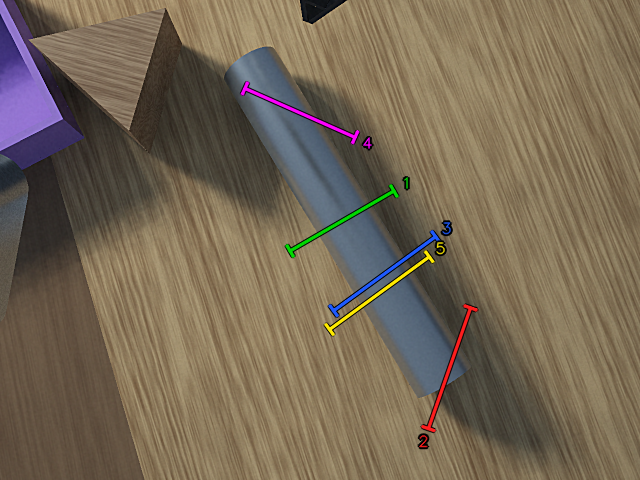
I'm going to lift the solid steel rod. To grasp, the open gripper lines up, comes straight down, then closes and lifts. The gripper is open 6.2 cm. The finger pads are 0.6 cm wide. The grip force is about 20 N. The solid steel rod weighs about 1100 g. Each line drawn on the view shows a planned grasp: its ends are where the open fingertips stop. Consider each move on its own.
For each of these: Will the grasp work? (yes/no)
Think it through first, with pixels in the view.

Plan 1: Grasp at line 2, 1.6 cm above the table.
Open fingertips: (428, 428) and (470, 307)
Way in: clear.
The fingers overlap it by 1.5 cm from their tips.
They meet a corner or a slope.
That's too steep for friction to hold.
Answer: no

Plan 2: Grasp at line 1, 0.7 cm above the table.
Open fingertips: (290, 251) and (393, 191)
Way in: clear.
The fingers overlap it by 2.3 cm from their tips.
Width at the pads: 3.0 cm
Once gripped, the pads press on it head-on.
Weight: about 1100 g
Center of mass: (343, 218), 0.0 cm horizontally from the middle of where it's gripped
The pads can hold that.
Answer: yes
